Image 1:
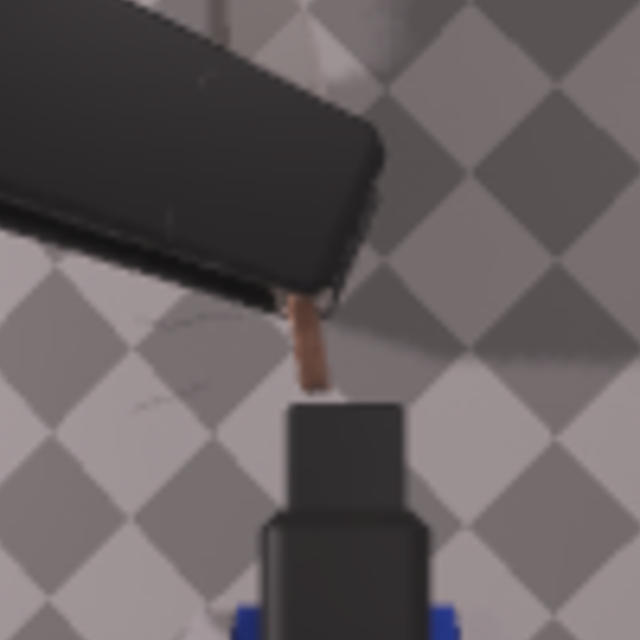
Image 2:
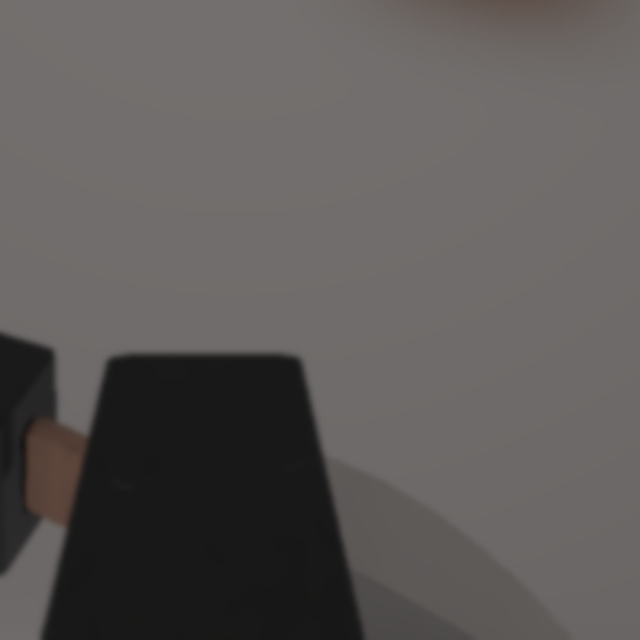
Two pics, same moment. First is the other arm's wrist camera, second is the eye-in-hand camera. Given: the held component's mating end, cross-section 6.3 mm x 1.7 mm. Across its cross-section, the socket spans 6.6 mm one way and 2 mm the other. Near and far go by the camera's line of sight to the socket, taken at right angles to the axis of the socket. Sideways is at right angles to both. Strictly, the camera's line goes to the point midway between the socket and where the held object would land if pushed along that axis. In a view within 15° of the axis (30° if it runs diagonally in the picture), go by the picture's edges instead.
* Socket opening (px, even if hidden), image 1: [345, 409]
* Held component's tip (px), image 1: [316, 391]
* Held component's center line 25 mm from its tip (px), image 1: [264, 35]
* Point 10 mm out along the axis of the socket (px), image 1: [345, 260]
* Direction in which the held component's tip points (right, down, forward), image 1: [0.15, 0.98, -0.11]
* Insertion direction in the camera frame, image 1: [0.00, 0.99, -0.10]
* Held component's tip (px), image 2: [34, 462]
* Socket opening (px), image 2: [31, 462]
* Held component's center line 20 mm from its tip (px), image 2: [319, 600]
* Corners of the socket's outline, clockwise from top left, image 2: [38, 411], [40, 491], [25, 513], [22, 432]
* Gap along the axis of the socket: 1.4 mm
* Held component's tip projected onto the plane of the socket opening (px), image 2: [15, 455]
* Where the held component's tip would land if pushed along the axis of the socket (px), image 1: [316, 411]
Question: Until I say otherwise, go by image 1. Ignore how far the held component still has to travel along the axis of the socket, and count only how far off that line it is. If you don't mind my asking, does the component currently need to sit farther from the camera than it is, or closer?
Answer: closer
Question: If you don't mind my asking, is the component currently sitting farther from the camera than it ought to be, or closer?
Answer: farther
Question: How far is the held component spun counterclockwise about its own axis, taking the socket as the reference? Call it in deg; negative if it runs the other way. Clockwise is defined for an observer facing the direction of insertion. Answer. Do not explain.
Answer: -4
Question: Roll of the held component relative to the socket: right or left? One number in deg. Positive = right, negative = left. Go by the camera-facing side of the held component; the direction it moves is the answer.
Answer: -4
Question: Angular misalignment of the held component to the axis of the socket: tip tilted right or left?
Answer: Right
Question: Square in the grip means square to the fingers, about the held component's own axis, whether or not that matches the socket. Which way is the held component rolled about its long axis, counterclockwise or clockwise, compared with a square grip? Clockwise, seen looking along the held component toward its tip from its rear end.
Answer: Clockwise
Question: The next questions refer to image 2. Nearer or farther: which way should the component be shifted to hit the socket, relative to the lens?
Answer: Farther
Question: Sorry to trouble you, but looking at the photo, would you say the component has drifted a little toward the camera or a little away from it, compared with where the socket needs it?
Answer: toward
